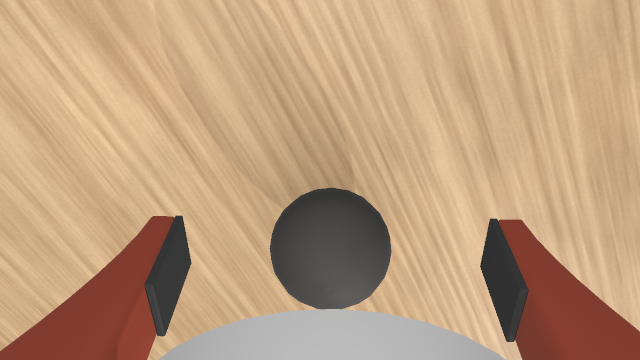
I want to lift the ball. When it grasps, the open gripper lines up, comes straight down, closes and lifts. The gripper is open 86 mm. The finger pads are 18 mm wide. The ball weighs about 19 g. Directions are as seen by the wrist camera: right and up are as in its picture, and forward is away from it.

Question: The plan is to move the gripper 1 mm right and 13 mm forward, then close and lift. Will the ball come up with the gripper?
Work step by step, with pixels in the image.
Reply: Open fingertips: [202, 233] and [475, 236]
Their height above the table: 23 mm
Way in: clear.
The fingers overlap it by 17 mm from their tips.
Width at the pads: 38 mm
Once gripped, the pads press on it about 10° from head-on.
Weight: about 19 g
Center of mass: [330, 248], 8 mm horizontally from the middle of where it's gripped
The pads can hold that.
Answer: Yes.
